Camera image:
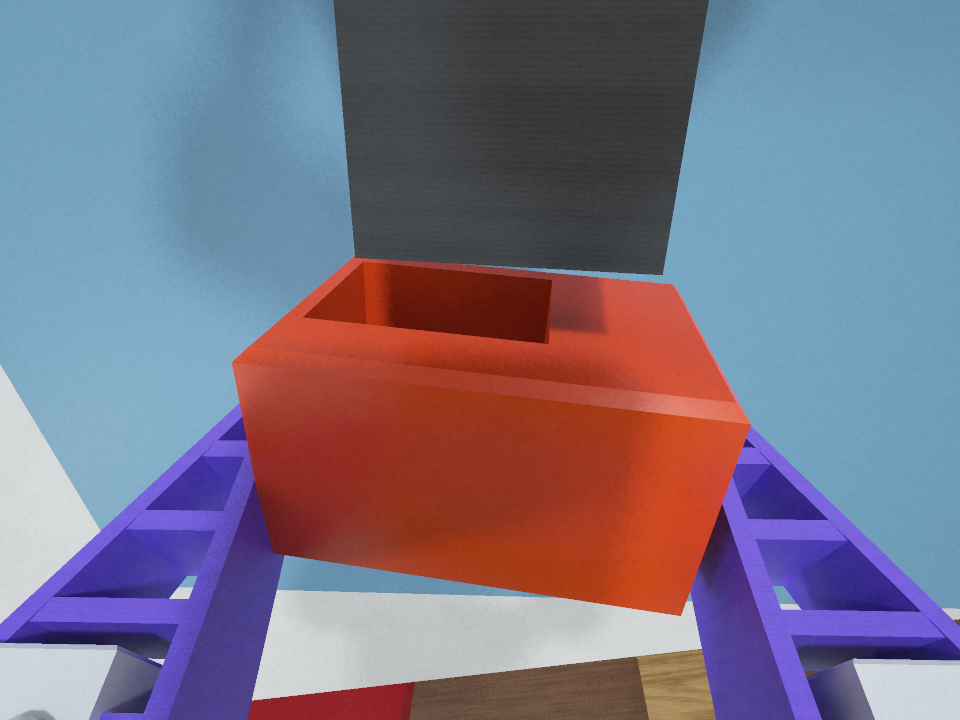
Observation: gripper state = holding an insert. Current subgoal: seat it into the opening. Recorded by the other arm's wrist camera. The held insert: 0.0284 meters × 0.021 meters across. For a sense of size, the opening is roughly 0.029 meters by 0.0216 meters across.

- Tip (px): [513, 241]
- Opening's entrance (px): [441, 296]
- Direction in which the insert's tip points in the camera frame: [-0.02, 0.91, 0.42]

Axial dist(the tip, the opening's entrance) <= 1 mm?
No
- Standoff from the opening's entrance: 10.3 mm
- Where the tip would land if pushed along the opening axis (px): [506, 326]
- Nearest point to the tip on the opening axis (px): [443, 218]

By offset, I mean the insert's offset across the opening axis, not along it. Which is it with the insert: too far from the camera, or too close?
Too close to the camera, 8.5 mm.

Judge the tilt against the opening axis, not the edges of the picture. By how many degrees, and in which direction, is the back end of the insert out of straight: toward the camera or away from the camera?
4°, away from the camera

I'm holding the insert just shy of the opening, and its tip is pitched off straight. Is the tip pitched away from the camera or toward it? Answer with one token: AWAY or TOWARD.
TOWARD

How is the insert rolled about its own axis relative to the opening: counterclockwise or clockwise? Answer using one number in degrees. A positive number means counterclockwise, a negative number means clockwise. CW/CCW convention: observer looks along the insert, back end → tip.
-1

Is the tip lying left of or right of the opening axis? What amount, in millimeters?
Right, 8.3 mm

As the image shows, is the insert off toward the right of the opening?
Yes

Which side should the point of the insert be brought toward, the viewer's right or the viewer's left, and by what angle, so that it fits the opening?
The viewer's left, 2°

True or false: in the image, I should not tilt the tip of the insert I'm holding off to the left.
False

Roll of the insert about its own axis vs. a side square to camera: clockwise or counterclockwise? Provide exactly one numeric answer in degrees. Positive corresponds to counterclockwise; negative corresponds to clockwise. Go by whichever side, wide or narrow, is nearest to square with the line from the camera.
-5
